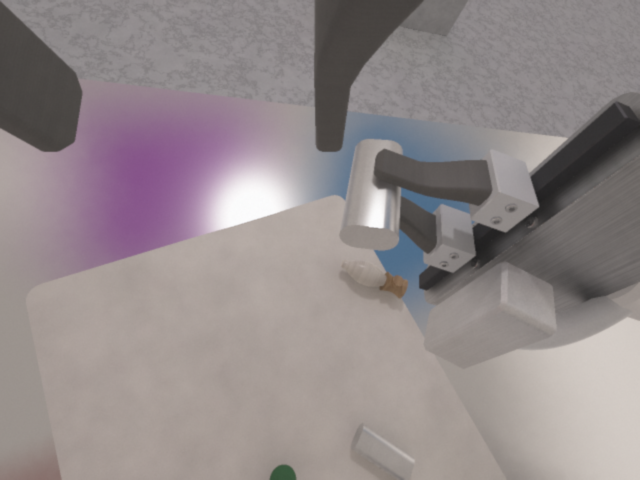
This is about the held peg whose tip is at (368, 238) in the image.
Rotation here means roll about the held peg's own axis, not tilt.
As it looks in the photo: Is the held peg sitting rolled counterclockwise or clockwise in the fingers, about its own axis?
Counterclockwise

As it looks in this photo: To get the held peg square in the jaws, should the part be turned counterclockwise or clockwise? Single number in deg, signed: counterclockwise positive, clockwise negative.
-19
